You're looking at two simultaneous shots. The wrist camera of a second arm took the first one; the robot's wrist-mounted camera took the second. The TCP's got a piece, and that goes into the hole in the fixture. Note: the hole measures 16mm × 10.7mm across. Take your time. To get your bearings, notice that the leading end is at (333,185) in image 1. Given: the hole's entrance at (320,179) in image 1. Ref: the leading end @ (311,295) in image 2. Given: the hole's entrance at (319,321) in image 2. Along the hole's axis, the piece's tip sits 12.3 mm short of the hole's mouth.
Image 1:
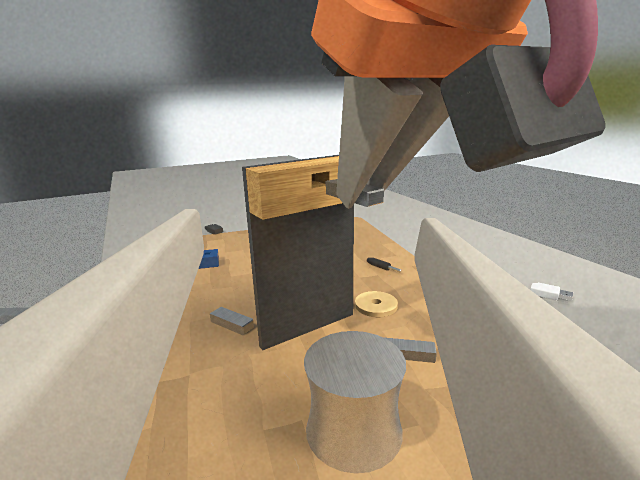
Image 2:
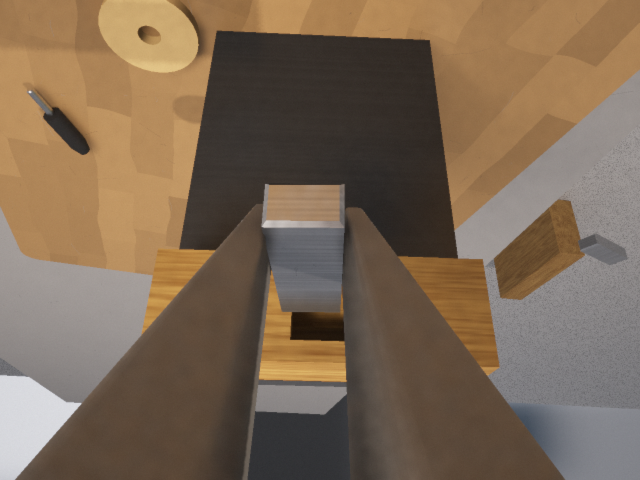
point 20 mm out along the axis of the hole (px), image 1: (336,184)
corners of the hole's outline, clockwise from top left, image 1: (311,173), (329,171), (329,185), (311,188)
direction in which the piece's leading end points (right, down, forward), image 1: [-0.59, -0.28, 0.75]
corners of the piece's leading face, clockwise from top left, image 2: (287,281), (336,282), (336,310), (285,309)
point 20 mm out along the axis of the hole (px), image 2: (323,294)
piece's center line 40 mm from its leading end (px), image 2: (304,214)
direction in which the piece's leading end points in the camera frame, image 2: [0.02, 0.48, 0.88]
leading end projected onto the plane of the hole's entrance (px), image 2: (310,312)
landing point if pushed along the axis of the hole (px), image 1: (323,182)
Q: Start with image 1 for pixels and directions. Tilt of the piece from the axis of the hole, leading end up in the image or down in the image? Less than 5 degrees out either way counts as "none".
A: none
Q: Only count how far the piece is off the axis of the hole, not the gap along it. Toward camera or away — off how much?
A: 3.4 mm away from the camera.
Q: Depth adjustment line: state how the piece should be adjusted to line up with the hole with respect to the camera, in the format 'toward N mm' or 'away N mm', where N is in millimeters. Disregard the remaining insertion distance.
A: toward 3.4 mm
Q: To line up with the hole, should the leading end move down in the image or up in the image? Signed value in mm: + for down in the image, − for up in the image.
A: -1.5
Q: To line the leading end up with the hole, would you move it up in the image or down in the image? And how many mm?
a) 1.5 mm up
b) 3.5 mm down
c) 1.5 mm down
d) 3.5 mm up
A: a
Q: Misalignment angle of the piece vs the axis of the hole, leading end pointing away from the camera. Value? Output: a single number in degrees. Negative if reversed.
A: -3.2
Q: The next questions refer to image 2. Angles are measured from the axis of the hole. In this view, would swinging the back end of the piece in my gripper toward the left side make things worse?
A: Yes
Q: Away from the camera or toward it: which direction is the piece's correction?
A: Toward the camera.
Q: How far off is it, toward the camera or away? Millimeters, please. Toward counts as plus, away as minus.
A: -2.5 mm
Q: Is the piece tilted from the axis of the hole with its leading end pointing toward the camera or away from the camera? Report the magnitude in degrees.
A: toward, 0.1 degrees
